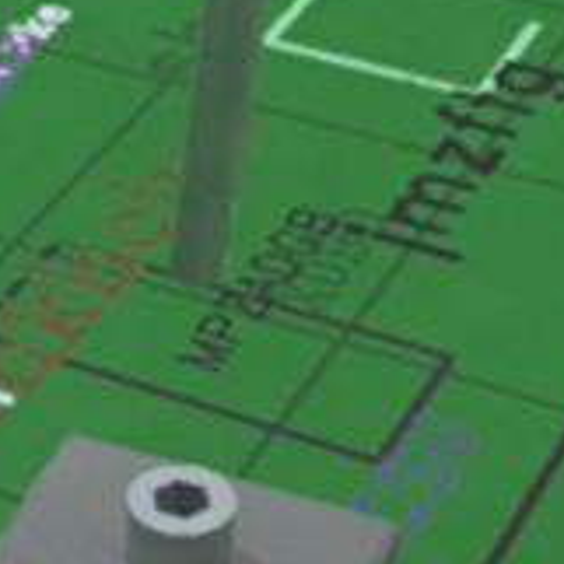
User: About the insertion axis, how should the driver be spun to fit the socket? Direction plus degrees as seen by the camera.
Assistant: CCW 17°
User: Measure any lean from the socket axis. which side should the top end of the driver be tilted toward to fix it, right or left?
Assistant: left
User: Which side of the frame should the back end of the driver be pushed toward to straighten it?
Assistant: Left
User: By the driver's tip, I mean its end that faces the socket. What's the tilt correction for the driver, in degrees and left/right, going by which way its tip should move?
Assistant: 3° right
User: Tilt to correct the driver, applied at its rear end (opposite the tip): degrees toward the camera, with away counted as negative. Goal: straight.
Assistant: -5°
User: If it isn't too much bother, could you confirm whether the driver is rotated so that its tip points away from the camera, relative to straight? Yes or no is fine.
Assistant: Yes
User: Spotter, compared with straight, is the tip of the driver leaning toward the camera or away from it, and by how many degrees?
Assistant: Away from the camera, 5°
